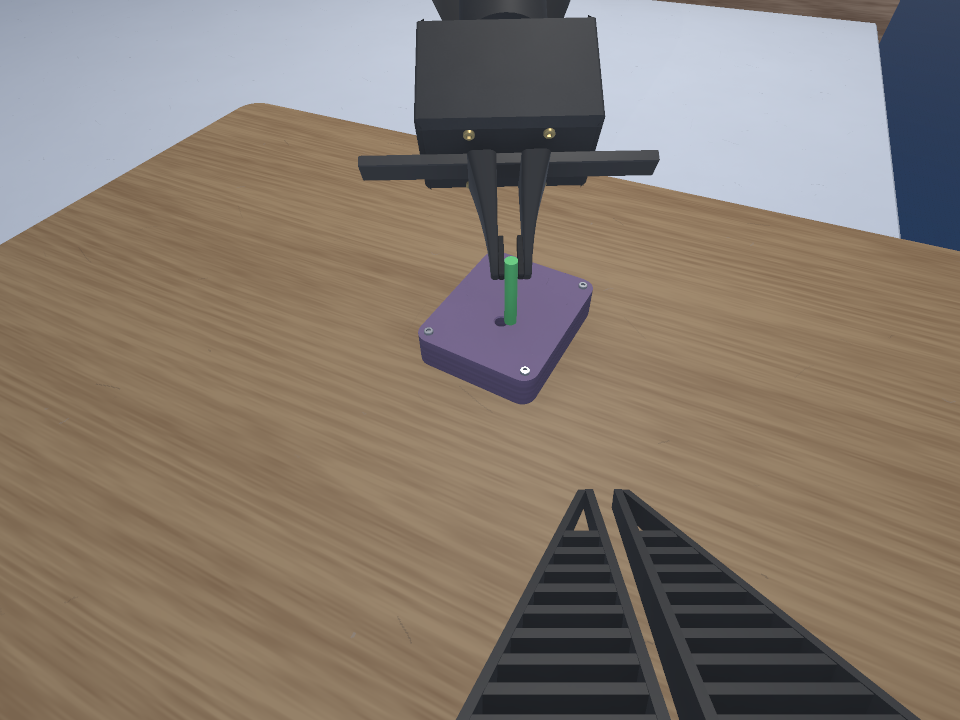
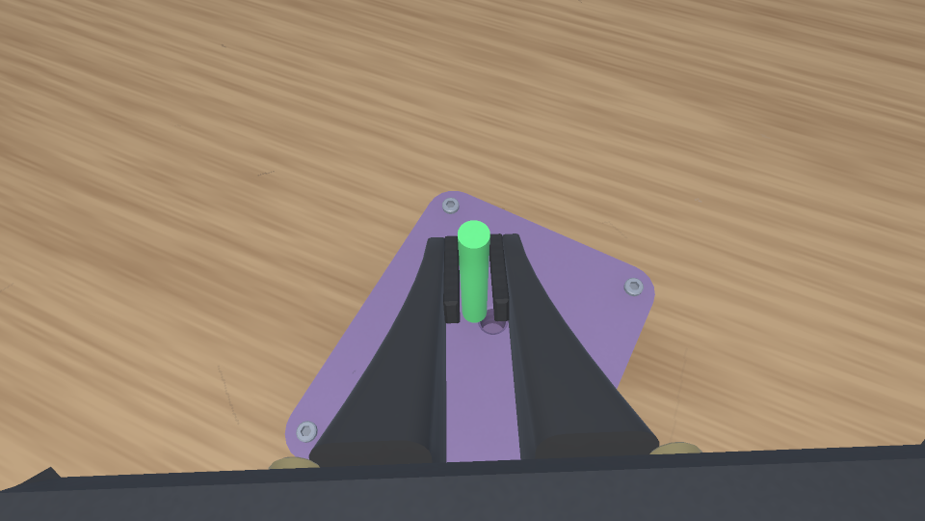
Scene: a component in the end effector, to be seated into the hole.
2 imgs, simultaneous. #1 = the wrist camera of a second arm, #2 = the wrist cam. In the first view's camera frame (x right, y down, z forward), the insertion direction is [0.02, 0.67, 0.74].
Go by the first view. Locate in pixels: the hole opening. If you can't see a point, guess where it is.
(501, 321)

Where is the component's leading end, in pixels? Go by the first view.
(510, 320)

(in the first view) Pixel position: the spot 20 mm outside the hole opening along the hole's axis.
(501, 288)

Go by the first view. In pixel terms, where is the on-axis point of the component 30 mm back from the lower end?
(511, 270)

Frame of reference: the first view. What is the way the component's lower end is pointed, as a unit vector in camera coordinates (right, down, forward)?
[0.04, 0.65, 0.76]

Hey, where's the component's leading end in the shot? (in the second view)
(474, 311)

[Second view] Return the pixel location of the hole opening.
(492, 320)

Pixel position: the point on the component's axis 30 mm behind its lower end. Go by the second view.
(473, 249)

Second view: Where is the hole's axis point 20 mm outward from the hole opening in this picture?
(493, 285)

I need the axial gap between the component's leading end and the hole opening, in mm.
1.8 mm

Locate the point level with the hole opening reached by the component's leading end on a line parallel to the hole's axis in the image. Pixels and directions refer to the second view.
(474, 313)

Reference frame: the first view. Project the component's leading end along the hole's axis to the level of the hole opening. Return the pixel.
(510, 323)

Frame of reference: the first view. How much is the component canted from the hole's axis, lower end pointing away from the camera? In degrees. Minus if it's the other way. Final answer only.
1

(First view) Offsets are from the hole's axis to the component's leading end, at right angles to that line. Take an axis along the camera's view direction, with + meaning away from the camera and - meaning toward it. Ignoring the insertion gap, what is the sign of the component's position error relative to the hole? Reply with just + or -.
-

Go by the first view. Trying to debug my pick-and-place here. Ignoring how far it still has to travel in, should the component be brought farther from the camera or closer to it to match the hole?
Farther

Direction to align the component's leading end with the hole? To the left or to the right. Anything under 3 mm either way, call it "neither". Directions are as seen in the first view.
left

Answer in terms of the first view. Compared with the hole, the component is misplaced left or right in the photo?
Right

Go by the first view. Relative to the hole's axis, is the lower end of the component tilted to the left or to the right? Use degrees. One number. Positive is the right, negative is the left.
1

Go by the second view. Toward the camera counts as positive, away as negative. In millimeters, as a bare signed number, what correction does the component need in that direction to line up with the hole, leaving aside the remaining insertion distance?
1.6

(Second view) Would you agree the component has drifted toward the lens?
No
